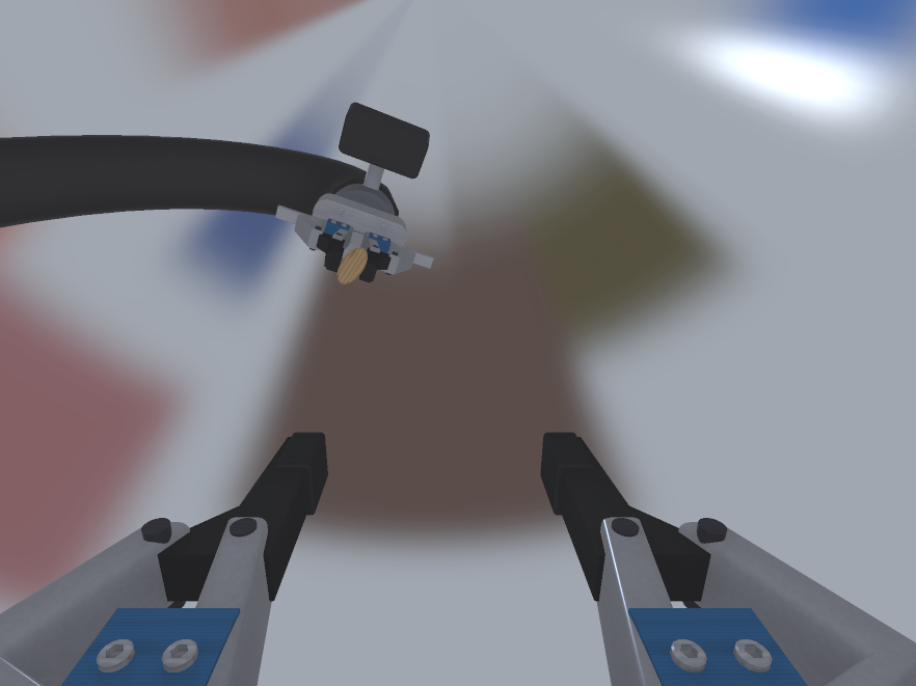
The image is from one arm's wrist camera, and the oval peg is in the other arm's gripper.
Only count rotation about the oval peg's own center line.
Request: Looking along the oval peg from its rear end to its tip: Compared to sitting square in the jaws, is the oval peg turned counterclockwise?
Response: Yes
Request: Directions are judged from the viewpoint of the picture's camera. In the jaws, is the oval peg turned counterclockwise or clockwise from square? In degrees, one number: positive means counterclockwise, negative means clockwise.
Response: -19
